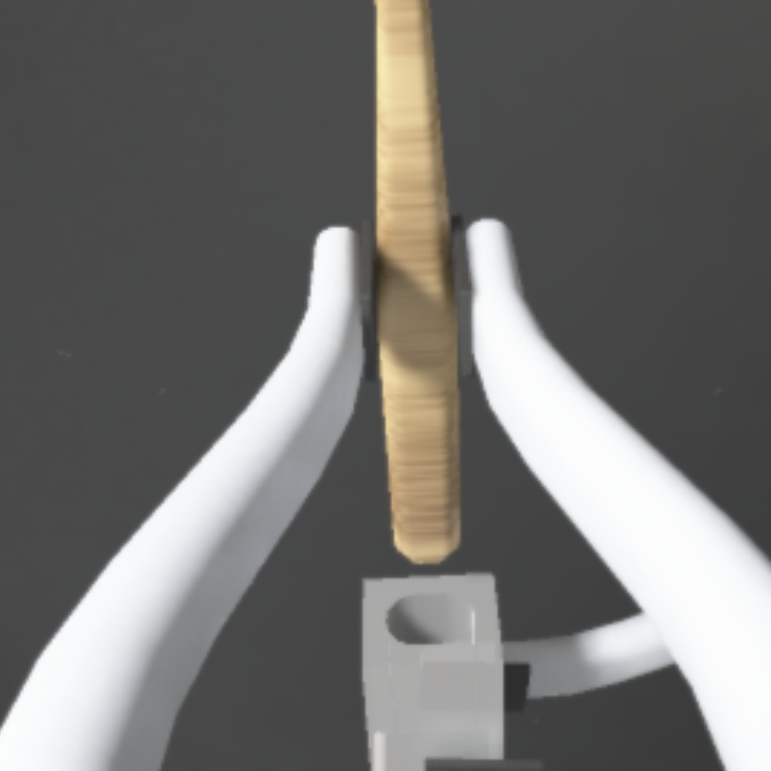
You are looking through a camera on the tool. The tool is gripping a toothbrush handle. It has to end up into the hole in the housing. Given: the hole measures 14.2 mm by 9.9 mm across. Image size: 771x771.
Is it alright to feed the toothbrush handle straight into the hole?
No. Swing the toothbrush handle's back end 11.2° to the far side, pivoting on its leading end. Shift the toothbrush handle 2 mm to the near side. Then push it straight in.
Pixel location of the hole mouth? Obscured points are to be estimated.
(430, 618)
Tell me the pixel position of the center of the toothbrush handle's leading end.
(428, 552)
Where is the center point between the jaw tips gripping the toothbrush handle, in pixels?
(414, 256)
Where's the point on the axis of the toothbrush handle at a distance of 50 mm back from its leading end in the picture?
(417, 331)
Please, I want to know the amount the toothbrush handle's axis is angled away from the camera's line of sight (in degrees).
33.0°
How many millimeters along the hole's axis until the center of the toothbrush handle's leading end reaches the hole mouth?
13 mm
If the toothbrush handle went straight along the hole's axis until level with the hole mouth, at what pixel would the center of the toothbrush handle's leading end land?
(430, 610)
